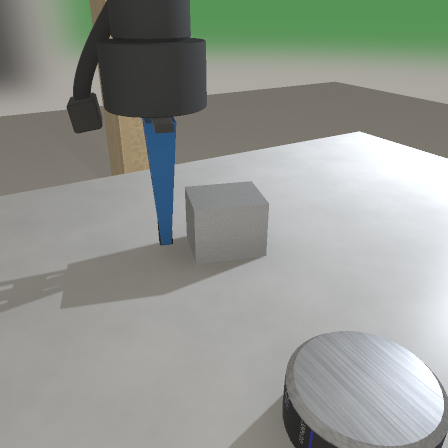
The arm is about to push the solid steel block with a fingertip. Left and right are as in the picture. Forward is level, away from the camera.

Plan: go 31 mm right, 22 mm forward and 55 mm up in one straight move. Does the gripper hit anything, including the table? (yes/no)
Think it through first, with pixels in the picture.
Path of the gripper's tip: [165, 241] to [198, 180]
Height above the table: 11 mm to 66 mm
After 34 mm, a finger hits the solid steel block at [187, 192].
Answer: yes
